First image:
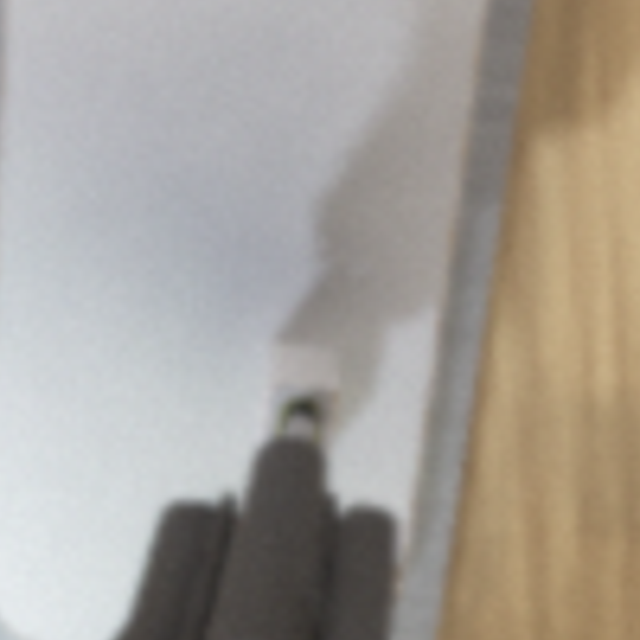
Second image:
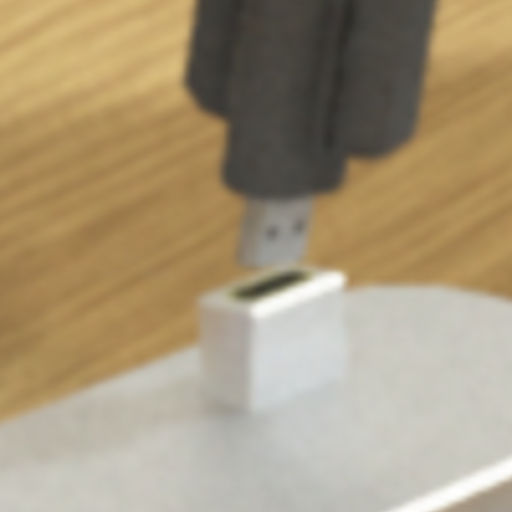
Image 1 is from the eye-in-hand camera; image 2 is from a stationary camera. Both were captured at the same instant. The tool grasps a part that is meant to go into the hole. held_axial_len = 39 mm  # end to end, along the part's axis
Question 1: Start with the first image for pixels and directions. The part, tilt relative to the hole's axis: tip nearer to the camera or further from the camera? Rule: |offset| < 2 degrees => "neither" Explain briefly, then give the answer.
If it were straight, the part would be seen about 25° from end-on
It's seen about 33° from end-on
Its back end leans 33 - 25 = 8° further from the camera, so its tip points nearer to the camera
Answer: Nearer
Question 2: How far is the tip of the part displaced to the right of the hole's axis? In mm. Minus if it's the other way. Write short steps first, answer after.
Tip at (297, 452), hole at (297, 442)
Gap along the axis ≈ 2.3 mm
Pushed straight in, it lands at (297, 442)
Its miss has a component of 0.1 px to the right
Scale that way ≈ 10.43 px/mm
Offset = 0.1 / 10.43 = 0.0 mm
Answer: 0.0
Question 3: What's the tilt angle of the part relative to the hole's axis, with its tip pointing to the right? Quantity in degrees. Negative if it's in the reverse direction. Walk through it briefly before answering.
Tip at (297, 452)
20 mm back along its center line: (271, 572)
If it were straight, that would be at (302, 548)
The difference has a component of 32.5 px to the left
At about 11.57 px/mm, that's 32.5 / 11.57 = 2.8 mm
Its back end leans asin(2.8 / 20) = 8° that way, so its tip points to the right
Answer: 8
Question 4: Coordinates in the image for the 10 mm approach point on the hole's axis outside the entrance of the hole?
(299, 487)
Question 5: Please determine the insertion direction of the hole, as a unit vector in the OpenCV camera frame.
[-0.11, -0.42, 0.90]
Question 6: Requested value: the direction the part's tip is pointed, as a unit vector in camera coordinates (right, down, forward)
[0.03, -0.52, 0.85]
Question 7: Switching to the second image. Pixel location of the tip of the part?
(269, 261)
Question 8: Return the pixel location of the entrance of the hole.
(270, 285)
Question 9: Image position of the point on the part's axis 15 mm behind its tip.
(295, 100)
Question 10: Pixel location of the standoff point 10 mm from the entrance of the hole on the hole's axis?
(267, 179)
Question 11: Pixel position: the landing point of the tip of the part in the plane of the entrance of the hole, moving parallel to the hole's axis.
(270, 286)
